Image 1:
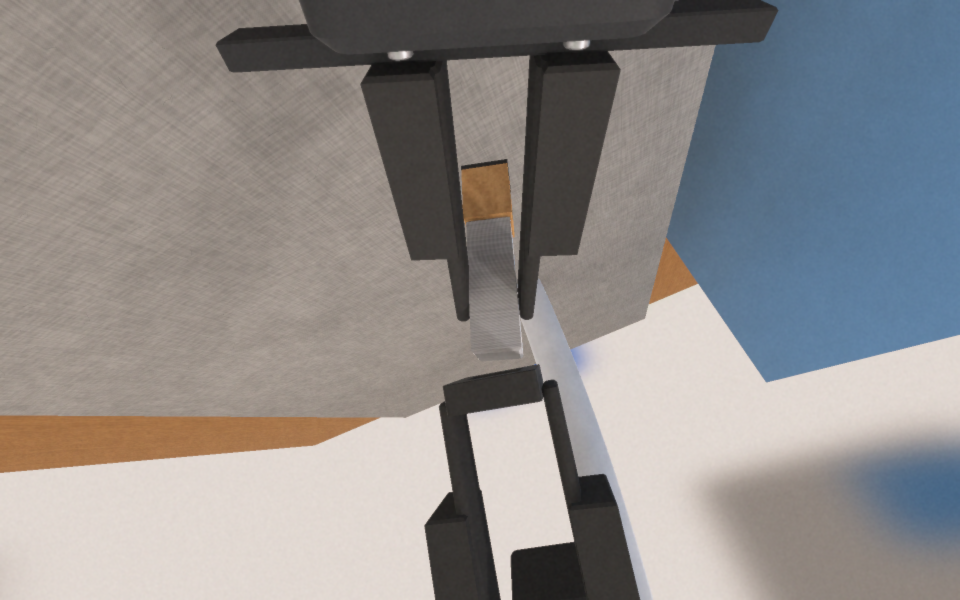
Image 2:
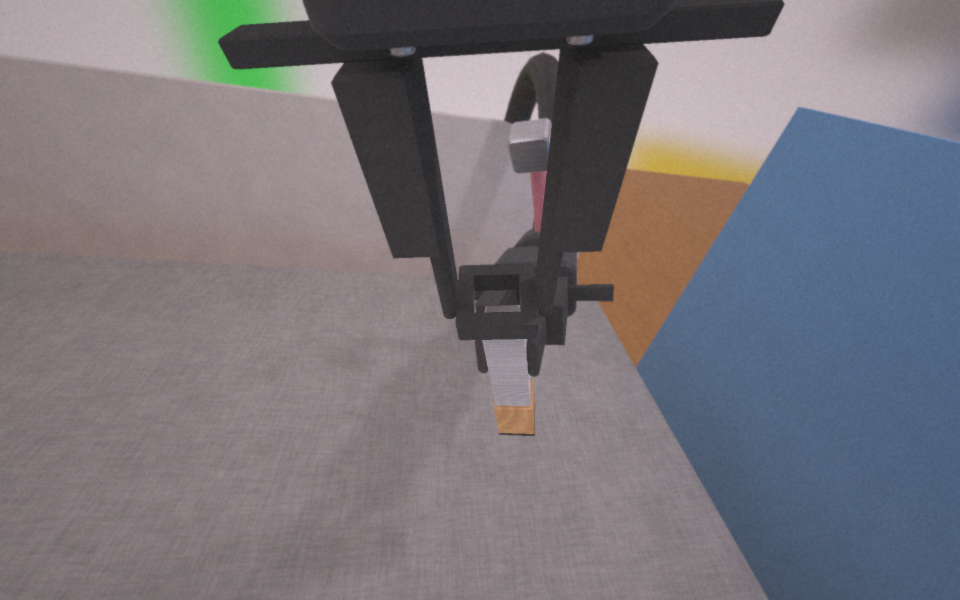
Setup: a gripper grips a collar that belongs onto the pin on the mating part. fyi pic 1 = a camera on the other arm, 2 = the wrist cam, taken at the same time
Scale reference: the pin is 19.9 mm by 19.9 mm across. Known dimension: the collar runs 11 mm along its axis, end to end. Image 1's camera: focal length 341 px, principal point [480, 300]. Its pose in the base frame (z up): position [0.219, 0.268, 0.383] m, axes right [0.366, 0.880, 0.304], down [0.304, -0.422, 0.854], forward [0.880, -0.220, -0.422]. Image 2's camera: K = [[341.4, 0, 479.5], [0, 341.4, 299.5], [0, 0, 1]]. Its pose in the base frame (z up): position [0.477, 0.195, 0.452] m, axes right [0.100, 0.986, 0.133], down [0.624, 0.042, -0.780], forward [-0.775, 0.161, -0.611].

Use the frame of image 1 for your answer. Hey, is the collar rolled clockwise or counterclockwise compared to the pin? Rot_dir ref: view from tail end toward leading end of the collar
counterclockwise

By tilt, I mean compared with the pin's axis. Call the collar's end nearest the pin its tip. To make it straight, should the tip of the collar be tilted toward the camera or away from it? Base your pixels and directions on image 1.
The tip should be tilted 10.6° away from the camera.

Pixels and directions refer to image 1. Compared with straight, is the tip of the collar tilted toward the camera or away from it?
The tip is tilted 10.6° toward the camera.

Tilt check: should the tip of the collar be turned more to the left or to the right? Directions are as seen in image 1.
right

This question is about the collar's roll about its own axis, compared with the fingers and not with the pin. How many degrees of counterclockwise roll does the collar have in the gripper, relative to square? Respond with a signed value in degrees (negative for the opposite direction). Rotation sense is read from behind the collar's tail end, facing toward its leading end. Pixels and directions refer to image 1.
0.0

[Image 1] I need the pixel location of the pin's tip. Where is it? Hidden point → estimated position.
[498, 356]

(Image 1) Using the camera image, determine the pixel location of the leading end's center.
[495, 373]

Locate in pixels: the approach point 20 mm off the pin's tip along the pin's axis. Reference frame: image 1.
[502, 406]

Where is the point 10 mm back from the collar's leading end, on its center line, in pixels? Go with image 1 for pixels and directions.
[500, 398]

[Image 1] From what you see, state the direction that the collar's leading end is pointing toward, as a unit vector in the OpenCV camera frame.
[-0.19, -0.97, 0.17]

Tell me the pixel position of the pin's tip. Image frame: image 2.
[503, 317]

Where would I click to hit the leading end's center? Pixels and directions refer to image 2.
[497, 307]

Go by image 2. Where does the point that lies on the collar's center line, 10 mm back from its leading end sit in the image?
[496, 294]

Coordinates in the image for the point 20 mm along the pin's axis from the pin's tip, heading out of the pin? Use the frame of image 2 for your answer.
[498, 285]

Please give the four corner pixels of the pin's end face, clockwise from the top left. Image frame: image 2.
[487, 306], [521, 305], [520, 330], [483, 330]

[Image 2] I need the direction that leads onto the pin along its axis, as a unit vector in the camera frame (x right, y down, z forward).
[0.15, 0.76, 0.63]

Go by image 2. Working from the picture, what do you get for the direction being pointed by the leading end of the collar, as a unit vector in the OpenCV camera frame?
[0.06, 0.62, 0.78]

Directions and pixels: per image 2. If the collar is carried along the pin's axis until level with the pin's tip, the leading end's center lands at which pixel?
[498, 318]

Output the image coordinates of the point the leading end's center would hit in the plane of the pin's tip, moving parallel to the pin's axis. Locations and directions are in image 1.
[494, 357]
